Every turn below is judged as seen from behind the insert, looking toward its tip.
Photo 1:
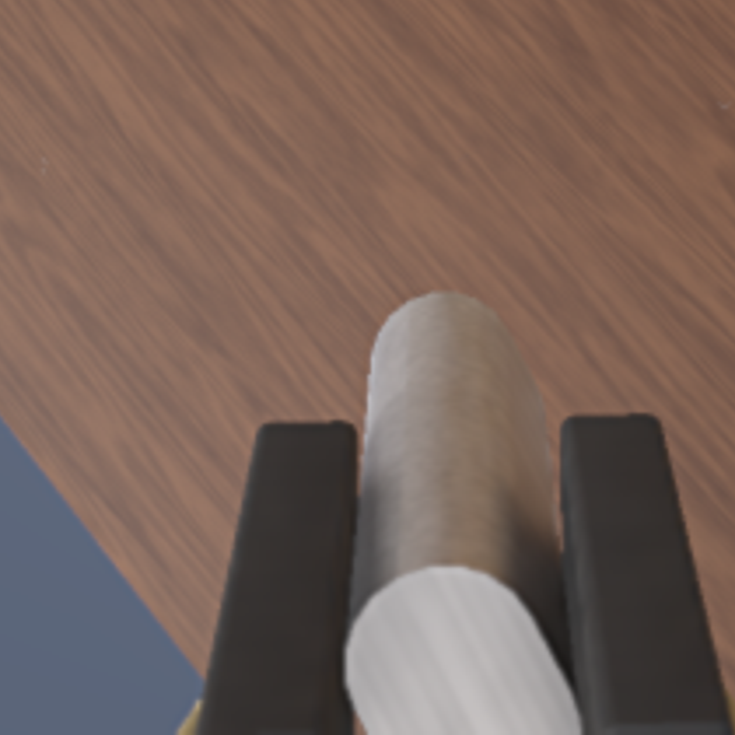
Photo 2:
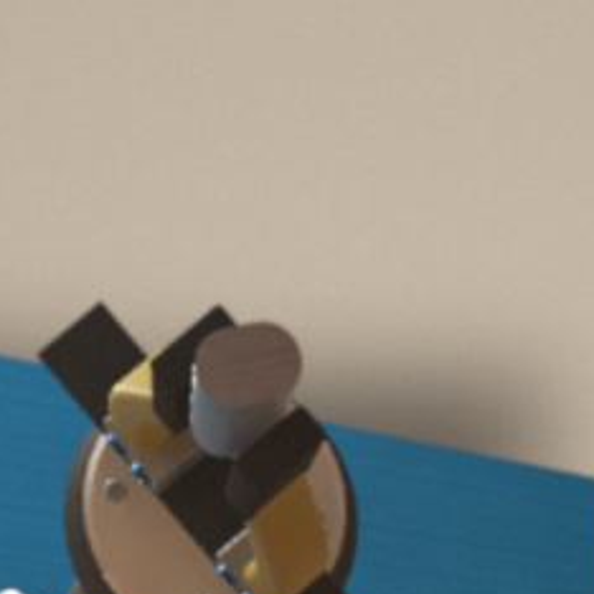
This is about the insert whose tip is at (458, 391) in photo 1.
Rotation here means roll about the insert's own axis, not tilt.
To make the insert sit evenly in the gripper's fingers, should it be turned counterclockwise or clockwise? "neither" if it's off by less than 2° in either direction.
clockwise
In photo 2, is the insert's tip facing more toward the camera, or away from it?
toward
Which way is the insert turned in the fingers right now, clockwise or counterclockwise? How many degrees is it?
27° counterclockwise
